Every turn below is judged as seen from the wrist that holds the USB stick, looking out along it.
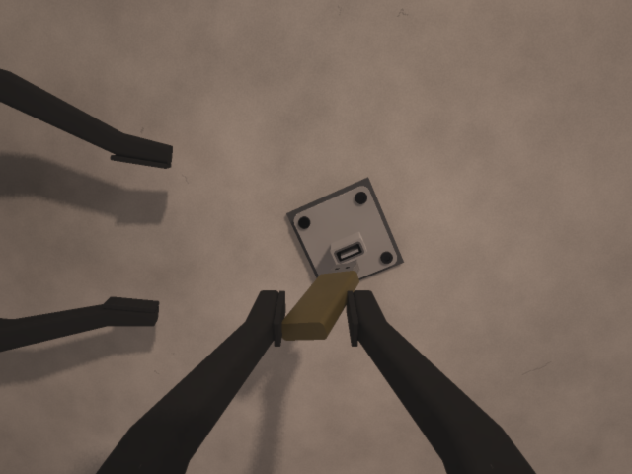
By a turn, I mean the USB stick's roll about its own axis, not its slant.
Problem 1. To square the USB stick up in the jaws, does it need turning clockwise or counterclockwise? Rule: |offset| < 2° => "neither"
Clockwise
